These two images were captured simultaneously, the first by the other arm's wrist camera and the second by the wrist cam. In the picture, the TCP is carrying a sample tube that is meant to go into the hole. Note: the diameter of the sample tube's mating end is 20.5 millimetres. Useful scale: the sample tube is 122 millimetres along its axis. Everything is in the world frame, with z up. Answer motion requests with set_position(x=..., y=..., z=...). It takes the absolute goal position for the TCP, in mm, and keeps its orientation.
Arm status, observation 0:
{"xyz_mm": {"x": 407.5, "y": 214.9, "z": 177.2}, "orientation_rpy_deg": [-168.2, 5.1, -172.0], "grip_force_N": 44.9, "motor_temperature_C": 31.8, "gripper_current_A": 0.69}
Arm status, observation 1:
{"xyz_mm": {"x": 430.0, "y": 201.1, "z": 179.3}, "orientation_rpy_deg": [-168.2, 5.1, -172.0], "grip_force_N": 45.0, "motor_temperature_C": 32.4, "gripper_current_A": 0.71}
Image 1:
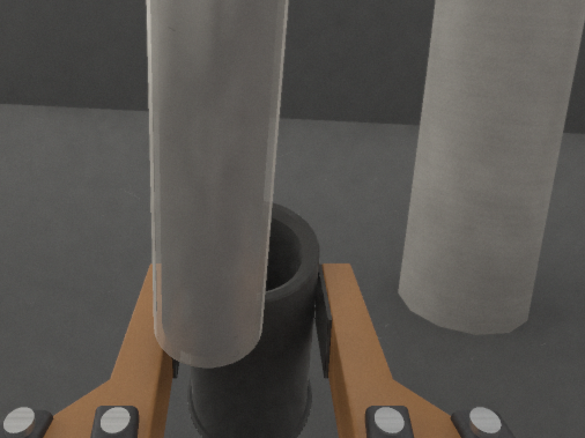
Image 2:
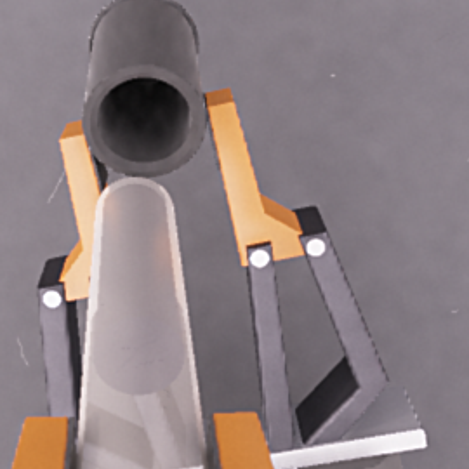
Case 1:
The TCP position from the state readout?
{"x": 430.0, "y": 201.1, "z": 179.3}
